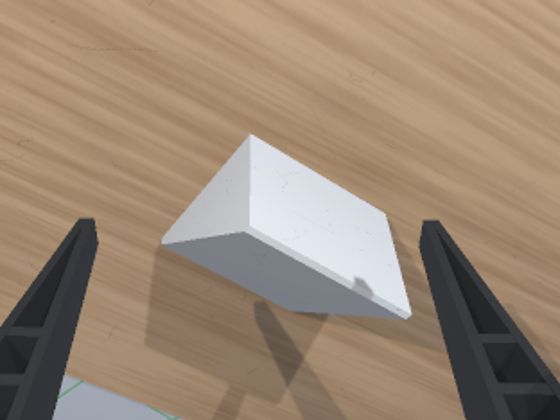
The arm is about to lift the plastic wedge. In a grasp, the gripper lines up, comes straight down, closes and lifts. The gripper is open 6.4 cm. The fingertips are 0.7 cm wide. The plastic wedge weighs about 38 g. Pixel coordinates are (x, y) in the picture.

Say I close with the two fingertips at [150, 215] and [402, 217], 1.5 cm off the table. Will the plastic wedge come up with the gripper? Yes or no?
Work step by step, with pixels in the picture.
Way in: clear.
The fingers overlap it by 2.0 cm from their tips.
They meet a corner or a slope.
That's too steep for friction to hold.
Answer: No
